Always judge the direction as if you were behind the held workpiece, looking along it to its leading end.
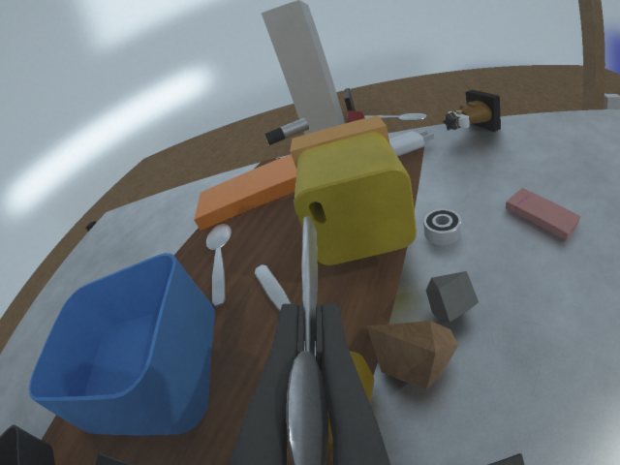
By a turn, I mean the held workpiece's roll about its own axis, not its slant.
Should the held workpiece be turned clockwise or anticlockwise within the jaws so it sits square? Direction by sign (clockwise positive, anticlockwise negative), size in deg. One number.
22
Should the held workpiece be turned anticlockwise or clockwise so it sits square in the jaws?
clockwise
